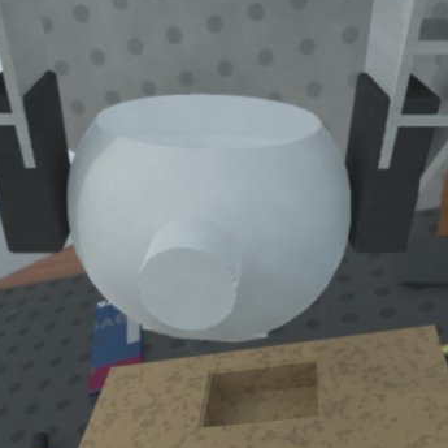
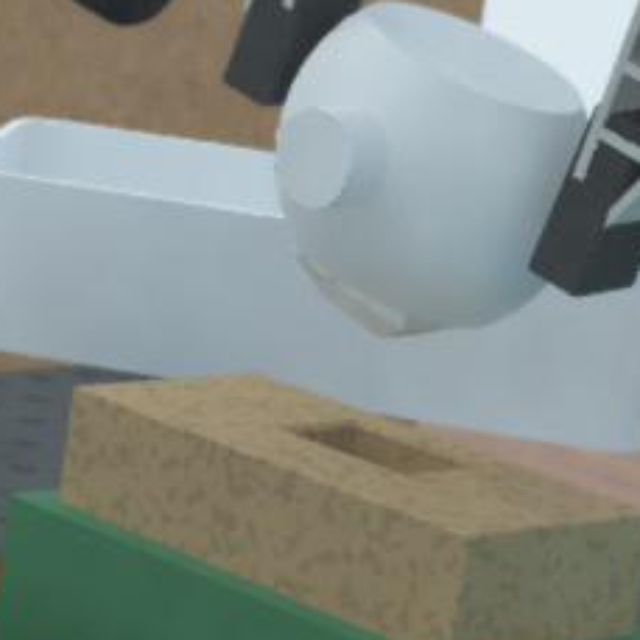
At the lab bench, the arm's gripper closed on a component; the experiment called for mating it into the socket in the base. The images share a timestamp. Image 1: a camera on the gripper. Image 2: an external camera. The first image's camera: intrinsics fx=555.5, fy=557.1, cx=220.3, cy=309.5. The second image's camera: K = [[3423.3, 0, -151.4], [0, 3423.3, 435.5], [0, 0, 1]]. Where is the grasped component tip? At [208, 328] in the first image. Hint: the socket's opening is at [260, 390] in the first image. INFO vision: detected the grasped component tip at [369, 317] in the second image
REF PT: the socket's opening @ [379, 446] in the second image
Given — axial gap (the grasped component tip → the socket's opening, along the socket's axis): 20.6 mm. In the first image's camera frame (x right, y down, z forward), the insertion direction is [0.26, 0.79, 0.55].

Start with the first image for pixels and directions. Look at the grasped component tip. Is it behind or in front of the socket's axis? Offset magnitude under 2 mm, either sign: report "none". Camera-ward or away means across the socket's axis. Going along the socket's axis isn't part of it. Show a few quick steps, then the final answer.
The first image: tip at [208, 328], socket at [260, 390]
The second image: tip at [369, 317], socket at [379, 446]
Let g be the gap along the axis, d the offset away from the first image's camera, and s the offset to the right in the first image
s ≈ -7.3 mm
In the first image it looks 17.7 mm out along the axis: 0.74 g + 0.67 d + 0.02 s = 17.7
In the second image it looks 21.5 mm out along the axis: 0.97 g + 0.21 d - 0.09 s = 21.5
Solving: g = 20.7 mm, d = 3.8 mm
Final answer: behind

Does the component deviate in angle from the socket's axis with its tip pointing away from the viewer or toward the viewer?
away

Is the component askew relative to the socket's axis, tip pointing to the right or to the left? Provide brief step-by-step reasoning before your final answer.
Tip at [208, 328]
30 mm back along its center line: [208, 213]
If it were straight, that would be at [169, 216]
The difference has a component of 37.5 px to the right
At about 4.8 px/mm, that's 37.5 / 4.8 = 7.8 mm
Its back end leans asin(7.8 / 30) = 15° that way, so its tip points to the left
Final answer: left

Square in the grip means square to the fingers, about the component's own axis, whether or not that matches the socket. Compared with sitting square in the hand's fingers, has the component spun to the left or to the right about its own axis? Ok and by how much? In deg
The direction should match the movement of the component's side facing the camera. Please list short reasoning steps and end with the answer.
Across its tip, its midline runs from [180, 326] to [236, 330]
Square in the fingers, that would run from [180, 328] to [236, 328]
So it's rolled about 7° to the left
Final answer: left, 7°
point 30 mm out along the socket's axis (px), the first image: [230, 294]
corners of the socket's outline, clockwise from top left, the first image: [211, 371], [316, 358], [317, 413], [201, 424]
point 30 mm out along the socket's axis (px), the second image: [407, 274]
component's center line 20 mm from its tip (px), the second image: [411, 214]
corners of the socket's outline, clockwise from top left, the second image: [280, 427], [357, 420], [480, 464], [403, 472]
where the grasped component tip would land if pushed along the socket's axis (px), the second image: [351, 433]
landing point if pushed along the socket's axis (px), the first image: [230, 389]

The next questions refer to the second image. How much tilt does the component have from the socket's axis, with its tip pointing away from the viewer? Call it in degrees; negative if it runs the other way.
+10

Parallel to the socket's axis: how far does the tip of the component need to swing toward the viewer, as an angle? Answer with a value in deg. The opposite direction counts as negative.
+10
